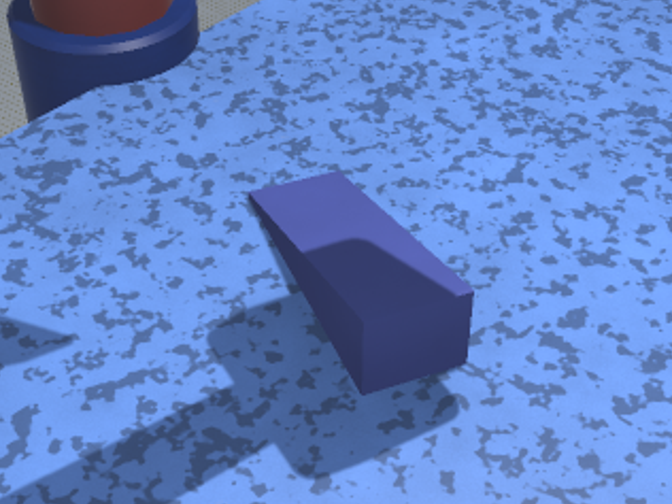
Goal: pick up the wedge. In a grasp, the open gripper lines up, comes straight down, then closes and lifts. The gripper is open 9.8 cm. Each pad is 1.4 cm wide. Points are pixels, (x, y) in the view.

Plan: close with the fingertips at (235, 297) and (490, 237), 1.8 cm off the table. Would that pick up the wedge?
Yes
